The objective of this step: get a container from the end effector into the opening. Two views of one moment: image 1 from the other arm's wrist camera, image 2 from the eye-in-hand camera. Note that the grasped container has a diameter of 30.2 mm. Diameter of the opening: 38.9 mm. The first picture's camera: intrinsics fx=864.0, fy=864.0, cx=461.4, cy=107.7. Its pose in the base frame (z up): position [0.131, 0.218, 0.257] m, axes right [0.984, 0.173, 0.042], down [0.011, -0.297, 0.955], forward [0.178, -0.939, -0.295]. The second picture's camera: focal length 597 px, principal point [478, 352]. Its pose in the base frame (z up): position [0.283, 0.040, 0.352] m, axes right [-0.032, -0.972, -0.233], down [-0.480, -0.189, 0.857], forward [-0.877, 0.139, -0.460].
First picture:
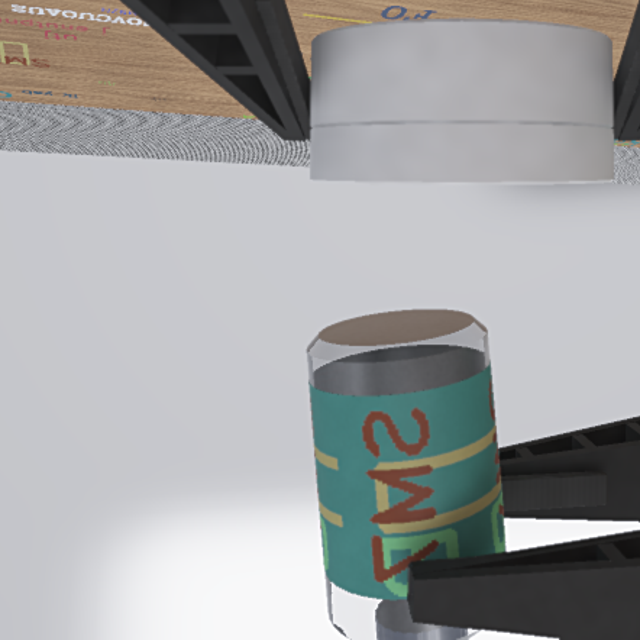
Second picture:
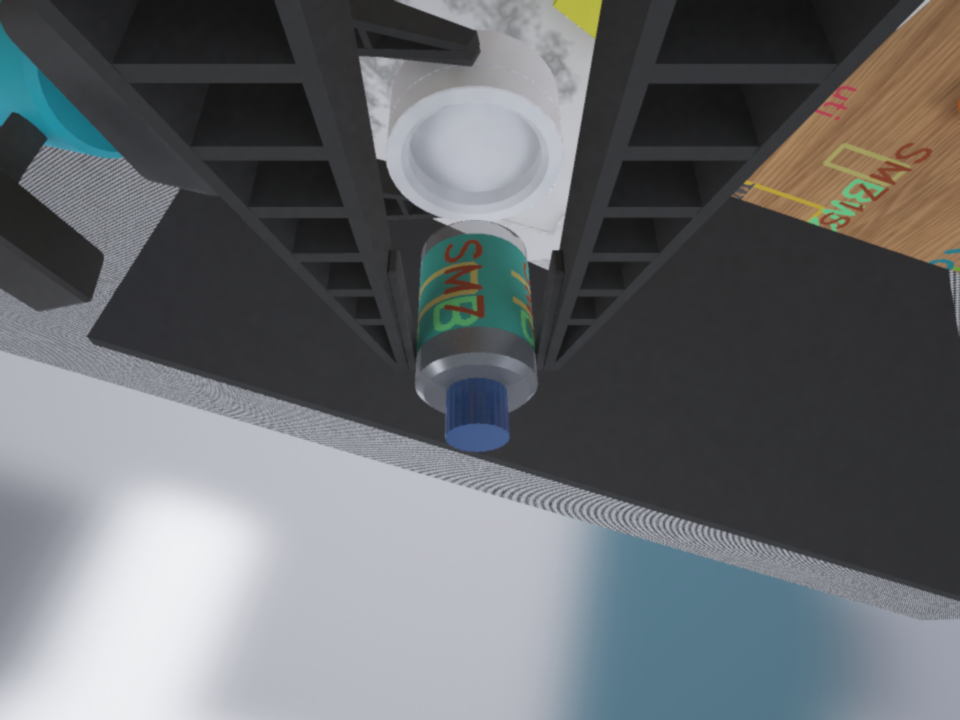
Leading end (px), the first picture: [396, 325]
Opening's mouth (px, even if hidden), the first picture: [461, 181]
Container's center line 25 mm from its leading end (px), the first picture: [409, 476]
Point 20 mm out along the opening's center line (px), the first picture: [461, 298]
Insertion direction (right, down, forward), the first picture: [0.00, -1.00, 0.06]
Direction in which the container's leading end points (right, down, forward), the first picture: [-0.09, -1.00, 0.03]
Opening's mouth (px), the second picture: [474, 163]
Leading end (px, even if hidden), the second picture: [474, 253]
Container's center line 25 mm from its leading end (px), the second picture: [475, 323]
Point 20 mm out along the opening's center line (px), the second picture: [475, 216]
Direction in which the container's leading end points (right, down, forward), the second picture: [-0.02, -0.83, 0.56]
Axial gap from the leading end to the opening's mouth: 24.0 mm
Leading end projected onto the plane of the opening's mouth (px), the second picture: [474, 191]
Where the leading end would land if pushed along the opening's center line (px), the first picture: [397, 181]
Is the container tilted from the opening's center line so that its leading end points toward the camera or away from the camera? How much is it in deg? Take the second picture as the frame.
5° away
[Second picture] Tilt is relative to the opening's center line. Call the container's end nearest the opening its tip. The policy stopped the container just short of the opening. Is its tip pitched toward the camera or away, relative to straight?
Its tip is pitched away from the camera.
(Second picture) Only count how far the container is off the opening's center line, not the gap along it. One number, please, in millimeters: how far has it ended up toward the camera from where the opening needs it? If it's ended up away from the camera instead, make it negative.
-11.2 mm
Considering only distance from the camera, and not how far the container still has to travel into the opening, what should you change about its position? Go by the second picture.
Move it closer to the camera
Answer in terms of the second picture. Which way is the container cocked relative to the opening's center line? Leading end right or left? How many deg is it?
1° left
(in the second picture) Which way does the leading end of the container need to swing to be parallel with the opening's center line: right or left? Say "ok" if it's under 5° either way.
ok
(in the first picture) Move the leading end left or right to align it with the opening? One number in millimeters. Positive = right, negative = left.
11.0
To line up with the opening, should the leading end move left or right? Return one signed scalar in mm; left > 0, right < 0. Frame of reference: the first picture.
-11.0
